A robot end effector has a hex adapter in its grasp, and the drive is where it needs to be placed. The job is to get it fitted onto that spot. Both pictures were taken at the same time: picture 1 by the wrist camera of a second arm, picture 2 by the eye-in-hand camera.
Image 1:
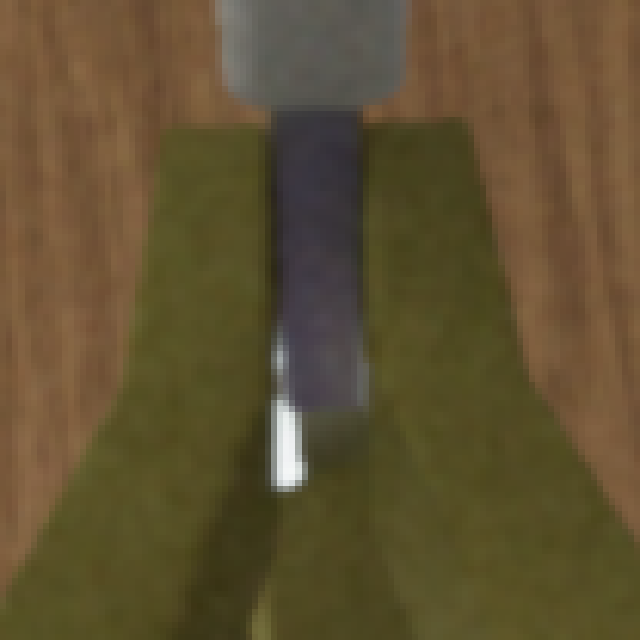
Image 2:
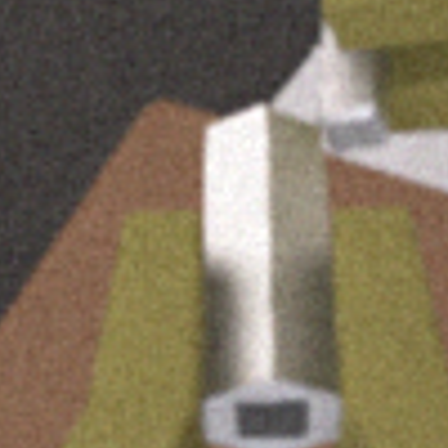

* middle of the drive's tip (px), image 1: (321, 382)
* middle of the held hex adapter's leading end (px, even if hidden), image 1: (303, 293)
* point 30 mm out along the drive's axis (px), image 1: (326, 581)
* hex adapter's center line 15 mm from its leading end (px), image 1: (313, 410)
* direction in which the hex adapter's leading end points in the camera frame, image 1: [-0.06, -0.81, -0.58]
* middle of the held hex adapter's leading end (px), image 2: (265, 147)
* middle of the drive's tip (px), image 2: (354, 135)
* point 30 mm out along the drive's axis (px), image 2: (346, 385)
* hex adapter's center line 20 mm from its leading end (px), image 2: (269, 305)
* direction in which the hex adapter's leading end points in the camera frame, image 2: [-0.02, -0.70, 0.71]
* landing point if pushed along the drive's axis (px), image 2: (265, 142)
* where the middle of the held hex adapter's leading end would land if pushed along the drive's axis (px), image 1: (303, 288)
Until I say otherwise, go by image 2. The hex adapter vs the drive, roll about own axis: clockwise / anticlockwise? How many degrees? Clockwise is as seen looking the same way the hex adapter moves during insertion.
18° clockwise
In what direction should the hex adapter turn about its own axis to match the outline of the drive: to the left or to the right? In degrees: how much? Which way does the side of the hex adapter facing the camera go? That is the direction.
18° left
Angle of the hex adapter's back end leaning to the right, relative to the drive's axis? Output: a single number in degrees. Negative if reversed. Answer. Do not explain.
5
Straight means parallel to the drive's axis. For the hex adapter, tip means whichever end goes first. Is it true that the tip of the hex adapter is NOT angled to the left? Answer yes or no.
no
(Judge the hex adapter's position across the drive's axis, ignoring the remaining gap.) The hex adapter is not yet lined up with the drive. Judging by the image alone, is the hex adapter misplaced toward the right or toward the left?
Toward the left
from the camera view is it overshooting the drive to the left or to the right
to the left
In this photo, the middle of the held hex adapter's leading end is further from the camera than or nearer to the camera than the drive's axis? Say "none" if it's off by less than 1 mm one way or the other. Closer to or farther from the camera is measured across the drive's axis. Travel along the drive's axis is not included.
further
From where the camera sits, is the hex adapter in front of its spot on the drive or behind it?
behind
